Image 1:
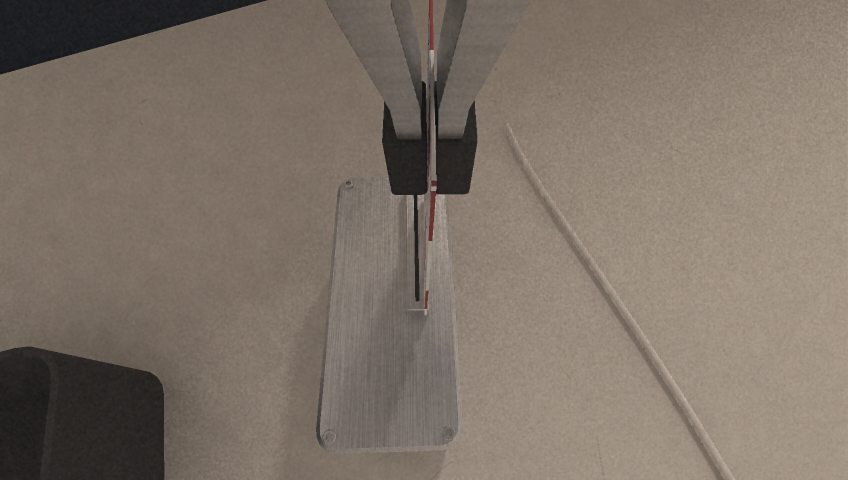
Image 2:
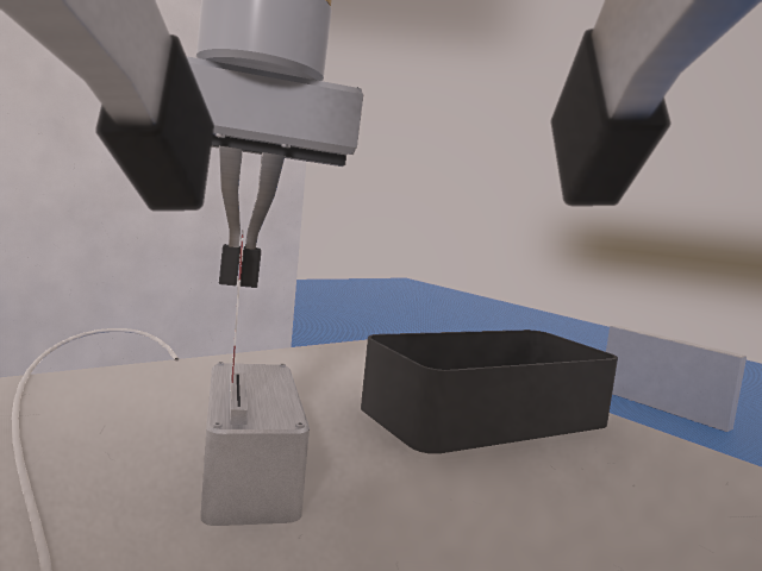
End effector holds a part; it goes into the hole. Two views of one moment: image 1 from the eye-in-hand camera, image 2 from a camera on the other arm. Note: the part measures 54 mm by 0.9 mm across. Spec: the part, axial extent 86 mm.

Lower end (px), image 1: (425, 250)
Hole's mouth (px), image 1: (416, 238)
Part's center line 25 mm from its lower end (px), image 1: (426, 221)
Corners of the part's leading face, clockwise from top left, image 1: (423, 198), (426, 198), (426, 311), (424, 311)
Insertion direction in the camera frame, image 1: [-0.02, 0.44, 0.90]
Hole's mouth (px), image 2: (238, 389)
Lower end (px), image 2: (231, 382)
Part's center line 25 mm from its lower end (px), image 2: (234, 340)
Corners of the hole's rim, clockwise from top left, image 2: (236, 374), (239, 374), (240, 406), (237, 406)
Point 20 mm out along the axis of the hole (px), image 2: (240, 354)
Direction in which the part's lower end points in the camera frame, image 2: [-0.10, 0.99, 0.13]
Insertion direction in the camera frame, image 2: [-0.10, 0.99, 0.13]
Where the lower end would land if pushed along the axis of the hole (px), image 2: (231, 385)
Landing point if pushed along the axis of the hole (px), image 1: (425, 252)
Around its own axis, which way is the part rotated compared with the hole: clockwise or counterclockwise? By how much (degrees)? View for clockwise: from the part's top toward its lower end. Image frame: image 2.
1° clockwise
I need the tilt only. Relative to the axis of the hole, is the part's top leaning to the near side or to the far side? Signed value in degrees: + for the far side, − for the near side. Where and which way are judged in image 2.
0
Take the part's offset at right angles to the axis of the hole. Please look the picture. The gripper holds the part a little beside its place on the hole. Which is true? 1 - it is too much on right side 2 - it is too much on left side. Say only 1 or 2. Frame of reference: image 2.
2
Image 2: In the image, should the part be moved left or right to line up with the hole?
Right
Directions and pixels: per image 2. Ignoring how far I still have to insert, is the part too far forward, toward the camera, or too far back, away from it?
It's too far back.
